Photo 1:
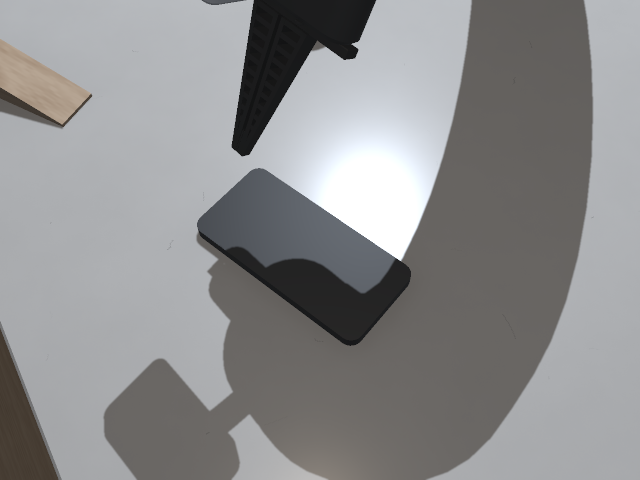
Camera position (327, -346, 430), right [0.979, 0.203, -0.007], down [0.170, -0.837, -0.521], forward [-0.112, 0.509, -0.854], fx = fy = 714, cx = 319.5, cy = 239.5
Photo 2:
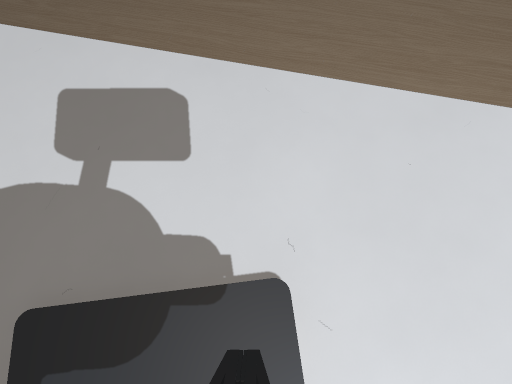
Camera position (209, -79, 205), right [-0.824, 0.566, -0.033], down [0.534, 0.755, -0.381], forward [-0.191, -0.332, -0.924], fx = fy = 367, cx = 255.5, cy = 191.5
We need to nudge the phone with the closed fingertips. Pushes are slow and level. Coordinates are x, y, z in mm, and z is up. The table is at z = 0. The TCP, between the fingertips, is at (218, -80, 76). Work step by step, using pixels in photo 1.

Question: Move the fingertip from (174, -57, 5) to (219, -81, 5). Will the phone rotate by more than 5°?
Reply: Center of mass: (301, 251)
Path: (200, 178) to (250, 213)
The line of the push goes through the center of mass.
That leaves almost no lever to turn it.
Answer: No
